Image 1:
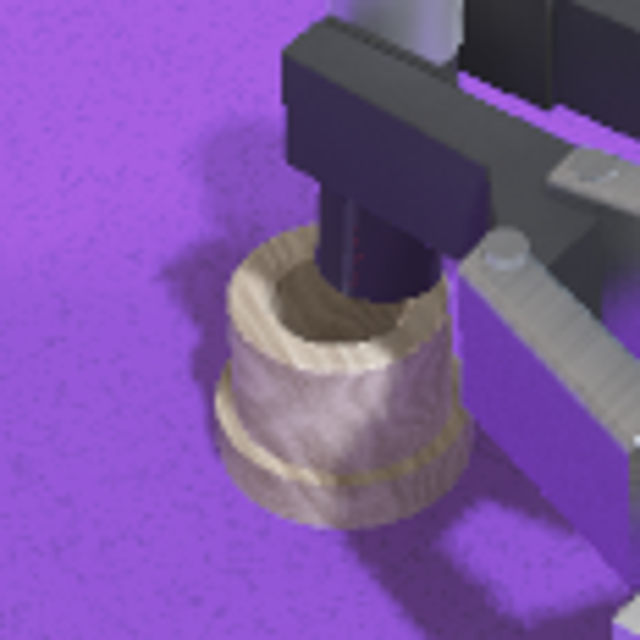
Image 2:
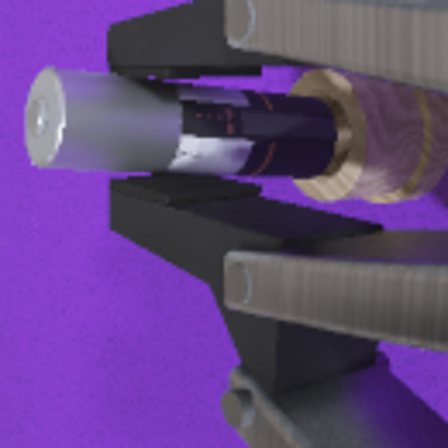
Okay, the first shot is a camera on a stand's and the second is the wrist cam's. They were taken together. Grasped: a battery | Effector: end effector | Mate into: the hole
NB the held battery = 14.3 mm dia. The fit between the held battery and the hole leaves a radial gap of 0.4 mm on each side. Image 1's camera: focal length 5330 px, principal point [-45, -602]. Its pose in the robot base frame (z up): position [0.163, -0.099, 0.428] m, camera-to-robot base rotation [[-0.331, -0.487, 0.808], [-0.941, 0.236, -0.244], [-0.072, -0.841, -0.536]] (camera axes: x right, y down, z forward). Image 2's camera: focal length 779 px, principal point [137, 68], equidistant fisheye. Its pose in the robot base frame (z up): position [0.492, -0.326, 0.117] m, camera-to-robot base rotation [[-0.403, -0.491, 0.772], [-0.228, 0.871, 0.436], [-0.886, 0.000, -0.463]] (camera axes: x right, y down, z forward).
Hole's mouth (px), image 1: [338, 293]
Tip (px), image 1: [379, 265]
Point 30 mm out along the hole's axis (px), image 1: [329, 85]
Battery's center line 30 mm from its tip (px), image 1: [393, 42]
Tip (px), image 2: [310, 137]
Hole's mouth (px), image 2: [319, 135]
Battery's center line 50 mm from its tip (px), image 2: [41, 117]
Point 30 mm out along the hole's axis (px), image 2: [180, 143]
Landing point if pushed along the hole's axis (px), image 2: [340, 135]
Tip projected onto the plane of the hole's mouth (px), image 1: [381, 312]

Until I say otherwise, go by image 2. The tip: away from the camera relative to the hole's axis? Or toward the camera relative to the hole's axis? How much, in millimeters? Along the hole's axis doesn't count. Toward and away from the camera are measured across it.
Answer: Toward, 5.7 mm

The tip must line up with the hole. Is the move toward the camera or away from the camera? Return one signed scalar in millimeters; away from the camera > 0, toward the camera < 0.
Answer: 5.7

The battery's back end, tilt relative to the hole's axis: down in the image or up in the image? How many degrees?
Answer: Up, 6°

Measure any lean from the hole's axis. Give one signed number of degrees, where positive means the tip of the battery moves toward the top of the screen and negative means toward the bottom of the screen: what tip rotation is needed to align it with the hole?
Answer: 6

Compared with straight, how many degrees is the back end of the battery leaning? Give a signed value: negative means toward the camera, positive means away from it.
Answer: -2°

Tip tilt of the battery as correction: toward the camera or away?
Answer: As correction, the tip should be tilted 2° toward the camera.
